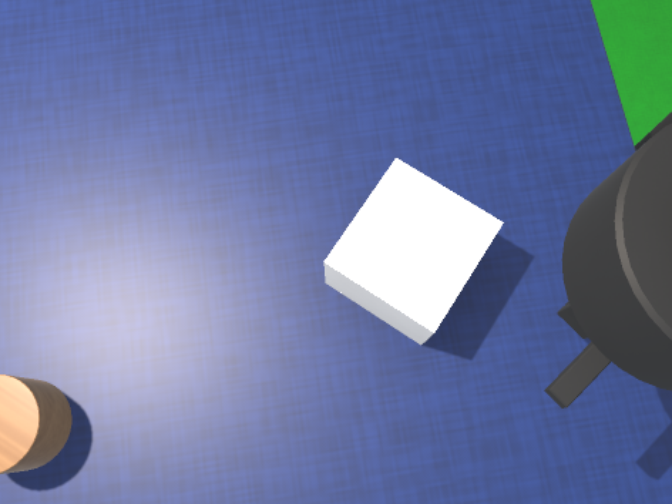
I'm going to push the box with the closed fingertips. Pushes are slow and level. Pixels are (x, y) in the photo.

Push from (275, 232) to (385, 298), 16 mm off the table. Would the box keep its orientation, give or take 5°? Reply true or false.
false
